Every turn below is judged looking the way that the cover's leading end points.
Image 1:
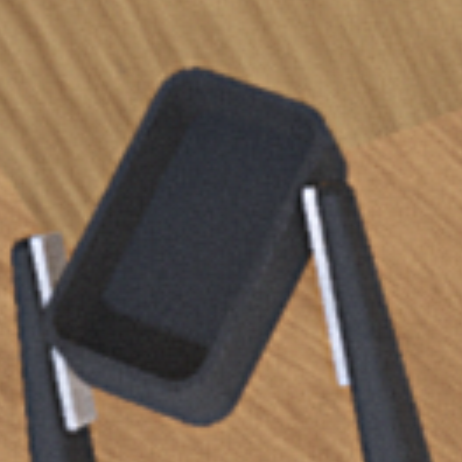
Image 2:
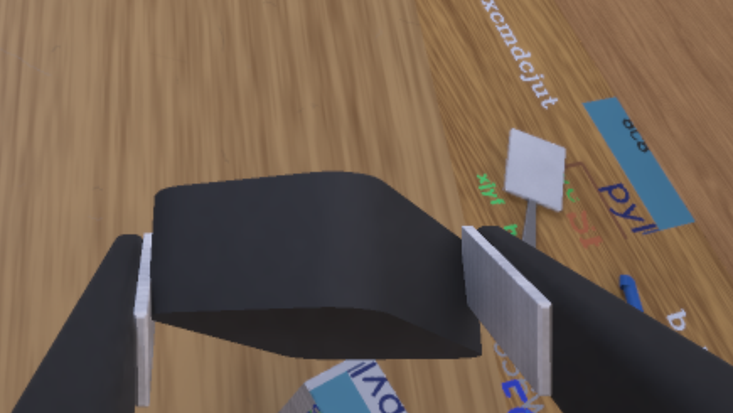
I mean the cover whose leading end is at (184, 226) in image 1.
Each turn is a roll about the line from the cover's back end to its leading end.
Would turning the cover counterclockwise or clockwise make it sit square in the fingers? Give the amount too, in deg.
Clockwise, 28.9°
